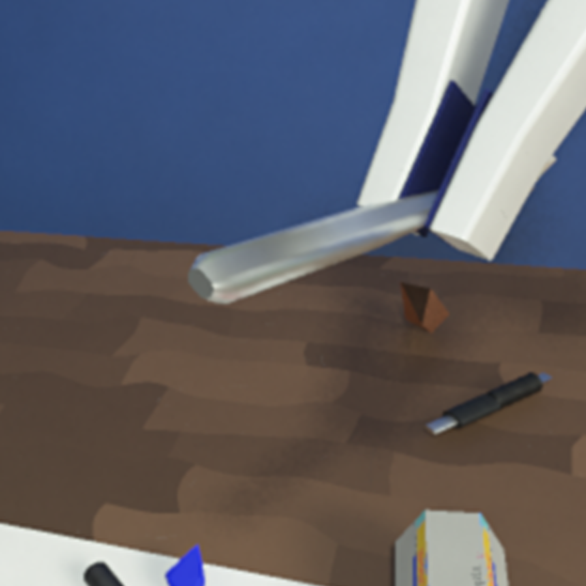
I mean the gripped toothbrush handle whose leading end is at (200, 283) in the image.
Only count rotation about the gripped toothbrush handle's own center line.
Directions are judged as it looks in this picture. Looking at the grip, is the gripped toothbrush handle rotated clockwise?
Yes
